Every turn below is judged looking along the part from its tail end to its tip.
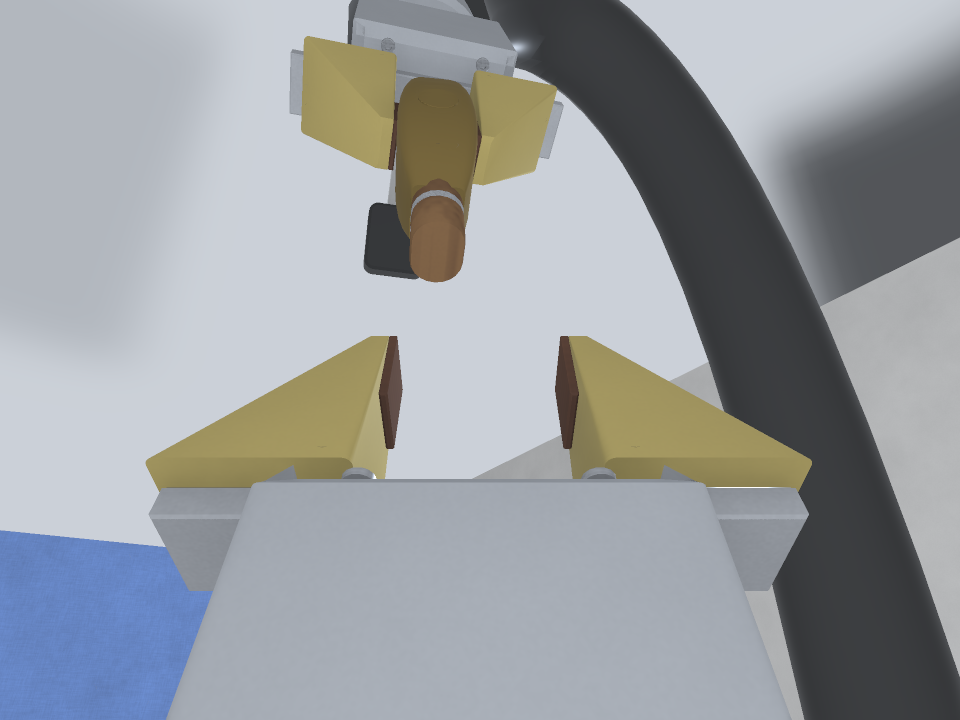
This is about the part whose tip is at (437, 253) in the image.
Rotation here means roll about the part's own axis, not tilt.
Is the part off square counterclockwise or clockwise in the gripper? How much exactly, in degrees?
Clockwise, 5°
